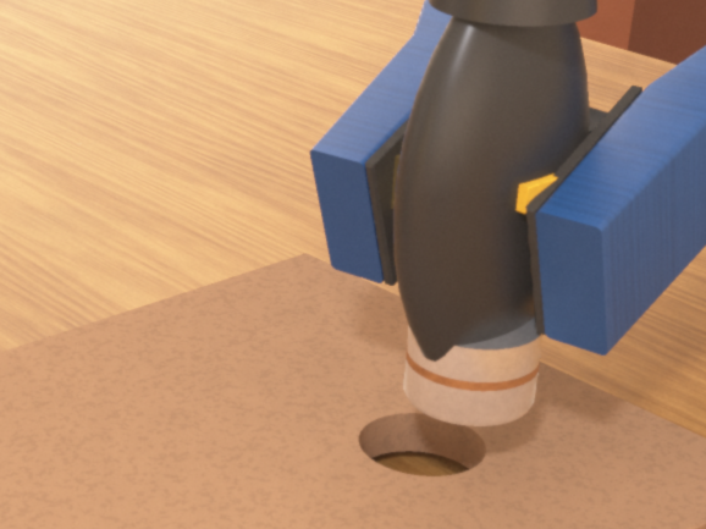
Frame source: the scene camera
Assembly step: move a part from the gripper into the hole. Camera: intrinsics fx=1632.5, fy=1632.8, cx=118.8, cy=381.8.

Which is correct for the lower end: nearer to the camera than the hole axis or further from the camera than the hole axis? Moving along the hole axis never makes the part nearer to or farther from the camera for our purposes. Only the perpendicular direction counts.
nearer

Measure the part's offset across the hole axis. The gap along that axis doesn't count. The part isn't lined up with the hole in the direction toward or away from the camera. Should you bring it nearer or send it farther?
Farther
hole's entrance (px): (422, 443)
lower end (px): (468, 396)
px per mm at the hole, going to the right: 7.3
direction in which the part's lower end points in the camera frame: [0.00, 0.88, 0.47]
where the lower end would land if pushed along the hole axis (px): (460, 457)
